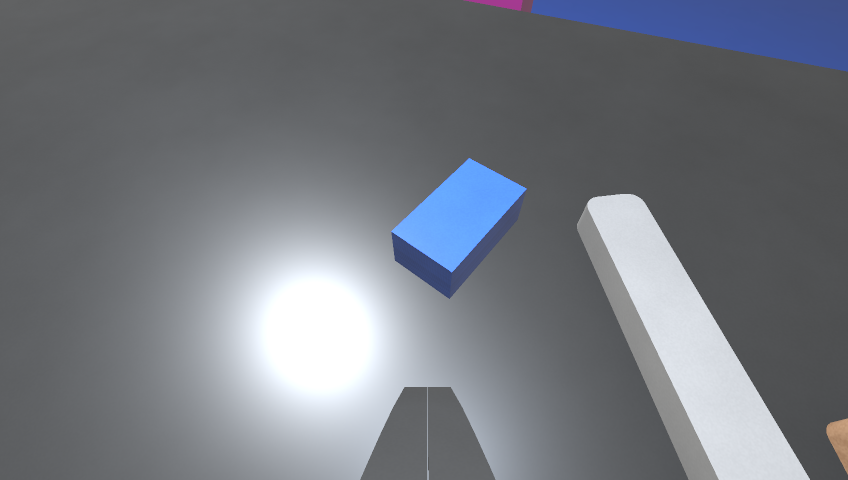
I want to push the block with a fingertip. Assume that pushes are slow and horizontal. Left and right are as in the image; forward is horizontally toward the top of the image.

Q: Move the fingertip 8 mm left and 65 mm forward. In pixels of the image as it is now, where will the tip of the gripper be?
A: (406, 229)

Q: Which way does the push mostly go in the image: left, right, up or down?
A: up

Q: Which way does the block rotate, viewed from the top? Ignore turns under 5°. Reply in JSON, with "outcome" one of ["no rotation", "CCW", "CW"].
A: {"outcome": "CW"}
